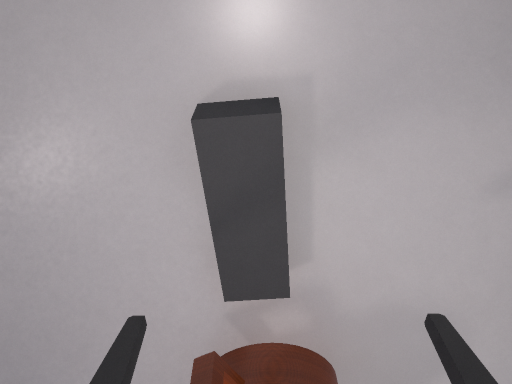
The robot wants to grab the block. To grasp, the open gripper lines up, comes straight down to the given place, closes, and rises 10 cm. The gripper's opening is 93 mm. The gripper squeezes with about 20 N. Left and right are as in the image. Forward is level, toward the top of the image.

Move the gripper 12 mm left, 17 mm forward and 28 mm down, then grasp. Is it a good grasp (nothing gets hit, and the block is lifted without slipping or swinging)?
No

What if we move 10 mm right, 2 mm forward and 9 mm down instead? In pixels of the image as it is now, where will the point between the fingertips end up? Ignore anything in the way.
(312, 294)

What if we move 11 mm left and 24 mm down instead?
(254, 267)

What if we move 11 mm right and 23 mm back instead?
(313, 360)

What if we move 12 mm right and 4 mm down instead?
(319, 310)

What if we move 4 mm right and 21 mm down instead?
(292, 274)
